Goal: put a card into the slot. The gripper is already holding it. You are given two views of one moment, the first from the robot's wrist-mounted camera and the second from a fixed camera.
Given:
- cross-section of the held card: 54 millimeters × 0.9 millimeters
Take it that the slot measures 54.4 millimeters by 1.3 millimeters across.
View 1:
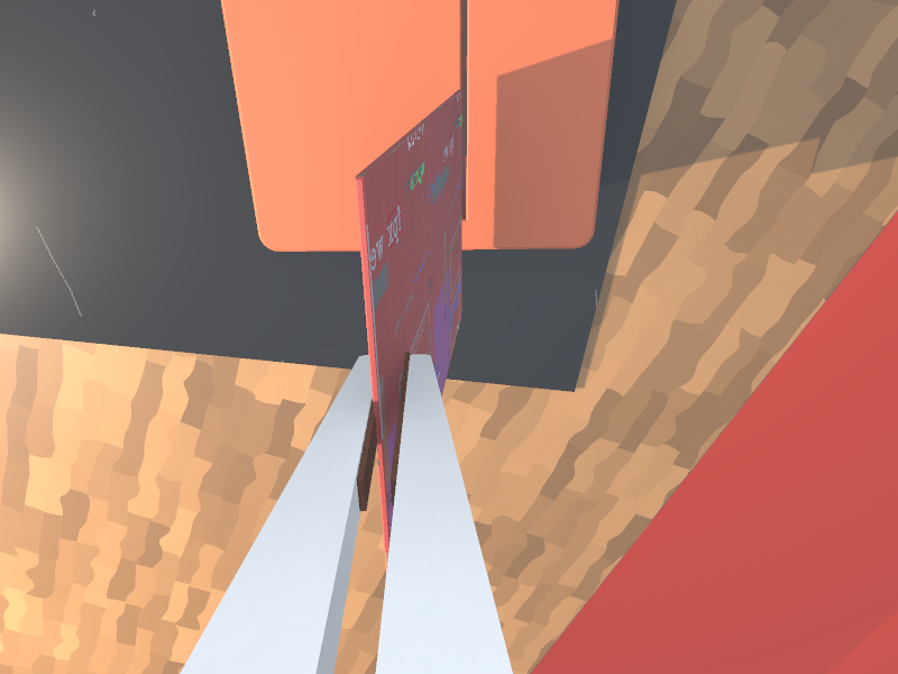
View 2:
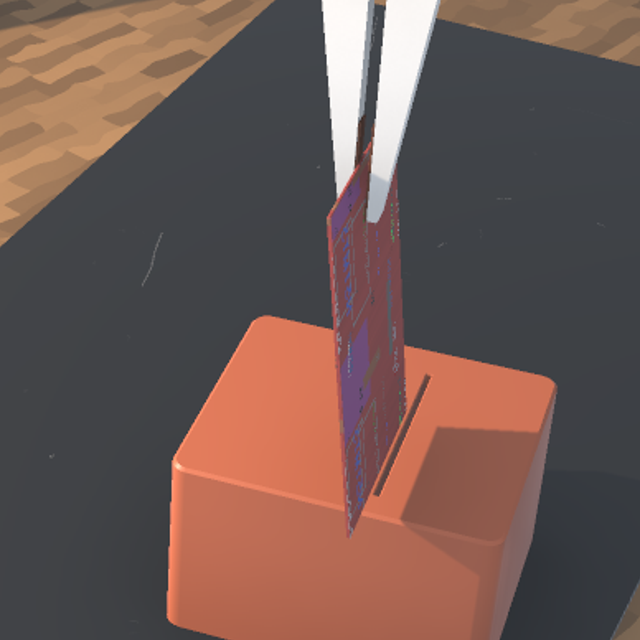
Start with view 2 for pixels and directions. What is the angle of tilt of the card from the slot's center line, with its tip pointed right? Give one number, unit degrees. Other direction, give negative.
7

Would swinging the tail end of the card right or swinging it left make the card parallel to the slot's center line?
Right

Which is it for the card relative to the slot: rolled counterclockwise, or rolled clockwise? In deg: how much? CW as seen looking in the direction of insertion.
0°

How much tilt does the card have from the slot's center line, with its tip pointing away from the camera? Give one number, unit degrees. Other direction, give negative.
-2

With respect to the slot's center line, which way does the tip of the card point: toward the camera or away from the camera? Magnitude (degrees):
Toward, 2°

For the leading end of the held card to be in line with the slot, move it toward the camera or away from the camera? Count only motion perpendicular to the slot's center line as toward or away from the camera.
Away

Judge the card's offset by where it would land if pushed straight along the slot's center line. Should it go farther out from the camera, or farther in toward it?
Farther out from the camera, 23.4 mm.

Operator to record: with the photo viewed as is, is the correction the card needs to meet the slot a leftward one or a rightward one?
Rightward

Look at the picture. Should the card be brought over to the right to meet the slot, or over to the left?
right
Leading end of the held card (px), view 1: x=460, y=212
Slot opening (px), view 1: x=464, y=102
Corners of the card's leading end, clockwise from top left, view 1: x=458, y=96, x=462, y=96, x=461, y=309, x=458, y=309
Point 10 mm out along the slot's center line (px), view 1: x=465, y=107
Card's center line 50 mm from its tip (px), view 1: x=427, y=295
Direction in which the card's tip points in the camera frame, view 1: [0.12, -0.46, 0.88]
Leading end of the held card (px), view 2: x=377, y=472
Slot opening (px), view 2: x=404, y=432
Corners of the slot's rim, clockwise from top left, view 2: x=426, y=375, x=431, y=376, x=380, y=493, x=375, y=492
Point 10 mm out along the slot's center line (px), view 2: x=407, y=400
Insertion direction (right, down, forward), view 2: [-0.02, 0.83, 0.56]
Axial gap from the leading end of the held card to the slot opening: 4.4 mm
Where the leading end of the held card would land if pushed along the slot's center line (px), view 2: x=376, y=486
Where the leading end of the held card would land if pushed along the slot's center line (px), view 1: x=459, y=207

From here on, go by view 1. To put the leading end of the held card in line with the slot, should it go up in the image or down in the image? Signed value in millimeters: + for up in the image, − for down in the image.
24.0
